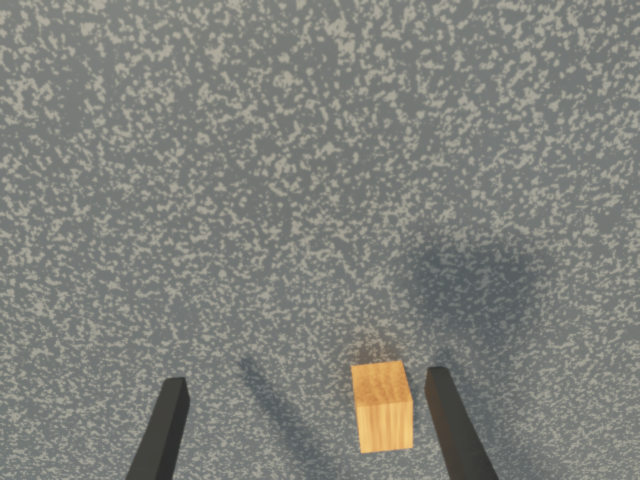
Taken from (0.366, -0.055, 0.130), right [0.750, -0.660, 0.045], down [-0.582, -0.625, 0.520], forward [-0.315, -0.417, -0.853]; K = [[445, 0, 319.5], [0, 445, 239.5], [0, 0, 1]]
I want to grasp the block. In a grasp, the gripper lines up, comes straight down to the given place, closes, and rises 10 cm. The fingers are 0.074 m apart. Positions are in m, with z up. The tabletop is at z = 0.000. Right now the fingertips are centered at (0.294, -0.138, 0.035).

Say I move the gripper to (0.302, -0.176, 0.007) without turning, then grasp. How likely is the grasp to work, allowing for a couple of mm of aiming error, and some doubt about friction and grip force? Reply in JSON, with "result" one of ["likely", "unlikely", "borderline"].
{"result": "borderline"}

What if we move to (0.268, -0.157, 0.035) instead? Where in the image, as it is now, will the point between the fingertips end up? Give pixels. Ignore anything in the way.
(289, 445)

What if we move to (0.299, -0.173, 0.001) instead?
(372, 353)

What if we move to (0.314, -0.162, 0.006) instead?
(387, 326)

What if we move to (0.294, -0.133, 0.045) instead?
(298, 400)

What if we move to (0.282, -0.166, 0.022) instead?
(334, 406)

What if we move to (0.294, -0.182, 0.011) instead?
(380, 389)
